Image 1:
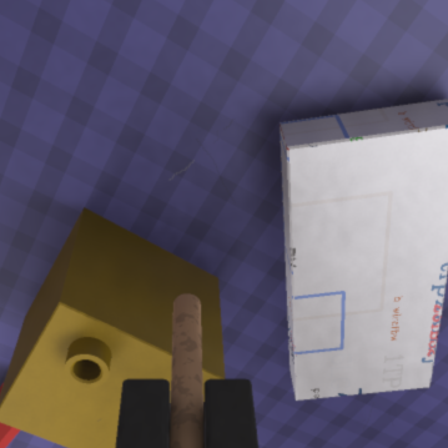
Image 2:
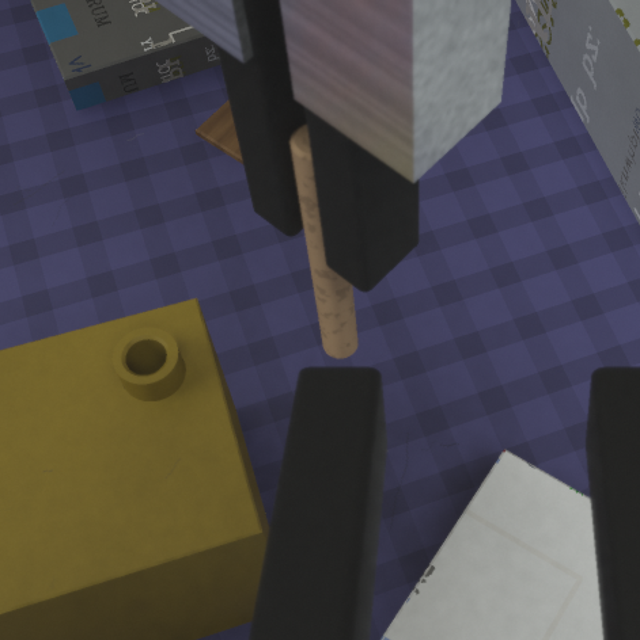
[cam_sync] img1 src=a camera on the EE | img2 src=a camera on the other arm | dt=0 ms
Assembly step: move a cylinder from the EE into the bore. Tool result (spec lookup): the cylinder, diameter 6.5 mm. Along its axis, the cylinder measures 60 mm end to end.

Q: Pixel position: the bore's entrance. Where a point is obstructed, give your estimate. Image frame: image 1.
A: (86, 371)

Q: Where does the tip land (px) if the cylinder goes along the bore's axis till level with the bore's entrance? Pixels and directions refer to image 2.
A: (341, 351)

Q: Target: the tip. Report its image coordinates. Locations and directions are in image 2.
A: (340, 344)

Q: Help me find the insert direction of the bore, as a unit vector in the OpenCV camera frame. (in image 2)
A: [-0.06, 0.46, 0.89]

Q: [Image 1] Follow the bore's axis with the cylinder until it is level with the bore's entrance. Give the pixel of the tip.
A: (187, 296)

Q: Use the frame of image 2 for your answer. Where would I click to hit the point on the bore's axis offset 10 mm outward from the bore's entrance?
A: (133, 329)

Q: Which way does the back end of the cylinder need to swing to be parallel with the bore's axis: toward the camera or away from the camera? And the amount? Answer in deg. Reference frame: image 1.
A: 0°

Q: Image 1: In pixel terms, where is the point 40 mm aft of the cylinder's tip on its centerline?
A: (187, 425)

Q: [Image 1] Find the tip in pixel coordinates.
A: (187, 303)

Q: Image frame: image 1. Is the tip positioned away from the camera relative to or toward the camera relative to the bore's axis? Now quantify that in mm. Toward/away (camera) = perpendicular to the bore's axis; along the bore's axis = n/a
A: toward, 27 mm

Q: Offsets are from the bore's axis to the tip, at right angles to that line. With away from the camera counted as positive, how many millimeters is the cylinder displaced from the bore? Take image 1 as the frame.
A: -27 mm

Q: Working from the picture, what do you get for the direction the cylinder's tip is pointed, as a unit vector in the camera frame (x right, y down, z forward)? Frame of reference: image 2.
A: [-0.06, 0.46, 0.89]

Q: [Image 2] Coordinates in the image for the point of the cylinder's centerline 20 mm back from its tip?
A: (333, 288)

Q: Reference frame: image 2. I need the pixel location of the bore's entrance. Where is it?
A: (145, 355)

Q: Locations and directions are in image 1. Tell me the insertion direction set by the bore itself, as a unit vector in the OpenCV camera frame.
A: [0.00, -0.67, 0.74]

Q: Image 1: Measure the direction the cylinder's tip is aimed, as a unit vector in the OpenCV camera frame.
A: [0.00, -0.67, 0.74]

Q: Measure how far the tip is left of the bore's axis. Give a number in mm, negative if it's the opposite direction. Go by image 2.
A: -34

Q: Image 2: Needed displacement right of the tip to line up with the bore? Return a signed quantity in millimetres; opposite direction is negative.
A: -34
